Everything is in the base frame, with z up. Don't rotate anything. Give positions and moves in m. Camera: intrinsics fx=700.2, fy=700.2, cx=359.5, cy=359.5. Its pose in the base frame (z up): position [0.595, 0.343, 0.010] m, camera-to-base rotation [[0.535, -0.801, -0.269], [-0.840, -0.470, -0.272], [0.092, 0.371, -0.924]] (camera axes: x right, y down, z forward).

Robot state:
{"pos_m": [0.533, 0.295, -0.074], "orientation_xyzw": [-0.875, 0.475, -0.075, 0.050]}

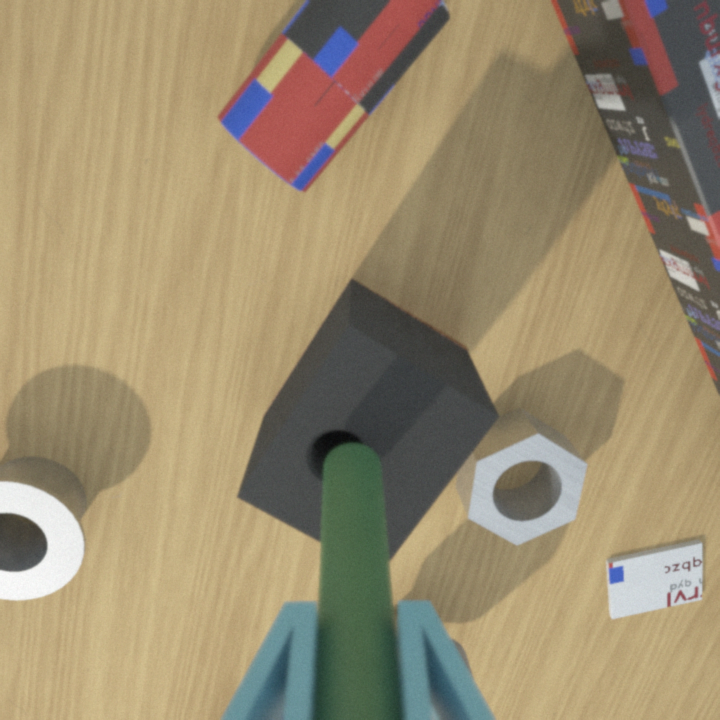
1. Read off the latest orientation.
[-0.875, 0.475, -0.075, 0.050]

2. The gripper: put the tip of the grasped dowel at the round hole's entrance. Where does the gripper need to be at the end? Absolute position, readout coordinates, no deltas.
[0.531, 0.297, -0.079]
